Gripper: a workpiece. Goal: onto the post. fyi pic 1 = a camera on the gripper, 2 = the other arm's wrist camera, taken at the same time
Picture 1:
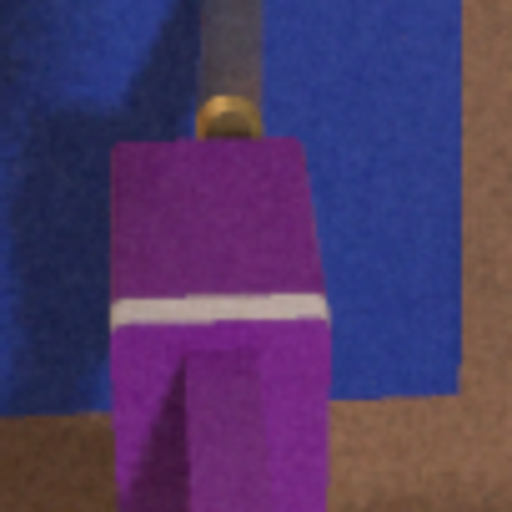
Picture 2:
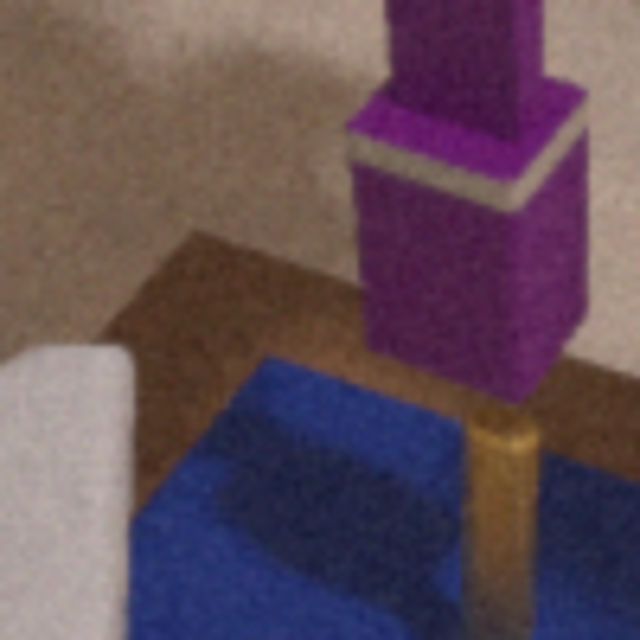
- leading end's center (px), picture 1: (208, 240)
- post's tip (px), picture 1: (229, 146)
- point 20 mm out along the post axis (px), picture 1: (225, 286)
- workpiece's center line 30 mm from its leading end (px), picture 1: (226, 498)
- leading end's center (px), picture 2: (478, 331)
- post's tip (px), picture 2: (502, 422)
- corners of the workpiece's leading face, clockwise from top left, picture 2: (438, 257), (593, 311), (520, 409), (361, 350)
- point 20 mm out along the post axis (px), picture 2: (507, 235)
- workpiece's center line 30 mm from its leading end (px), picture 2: (465, 34)
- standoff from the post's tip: 7.7 mm
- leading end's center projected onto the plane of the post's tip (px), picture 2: (476, 399)
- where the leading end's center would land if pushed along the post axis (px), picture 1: (210, 188)
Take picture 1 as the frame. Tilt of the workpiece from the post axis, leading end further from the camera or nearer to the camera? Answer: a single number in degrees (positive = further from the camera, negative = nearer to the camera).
-1.2
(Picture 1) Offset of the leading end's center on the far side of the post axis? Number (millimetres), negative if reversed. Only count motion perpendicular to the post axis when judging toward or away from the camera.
+3.2
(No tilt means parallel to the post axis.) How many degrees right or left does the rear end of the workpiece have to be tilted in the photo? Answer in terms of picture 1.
3.1° left.
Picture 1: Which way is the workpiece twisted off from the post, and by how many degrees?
Clockwise, 3.1°
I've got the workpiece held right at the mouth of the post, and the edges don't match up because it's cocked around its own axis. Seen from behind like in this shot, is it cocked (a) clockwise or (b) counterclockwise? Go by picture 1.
a
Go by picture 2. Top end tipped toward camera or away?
toward
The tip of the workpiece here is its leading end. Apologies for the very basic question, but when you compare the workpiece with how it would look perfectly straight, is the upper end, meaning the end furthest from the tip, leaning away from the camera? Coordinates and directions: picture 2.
No
